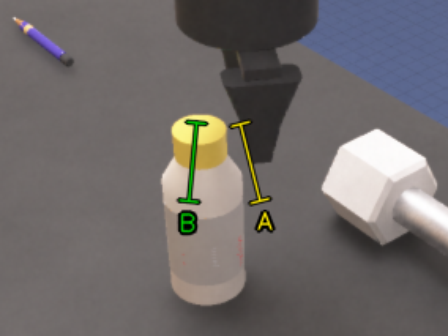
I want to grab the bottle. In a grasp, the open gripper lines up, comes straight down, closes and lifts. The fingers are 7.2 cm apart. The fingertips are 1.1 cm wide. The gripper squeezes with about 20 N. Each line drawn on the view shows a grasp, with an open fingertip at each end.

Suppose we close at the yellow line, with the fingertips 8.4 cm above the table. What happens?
The fingers miss it, and close on air.
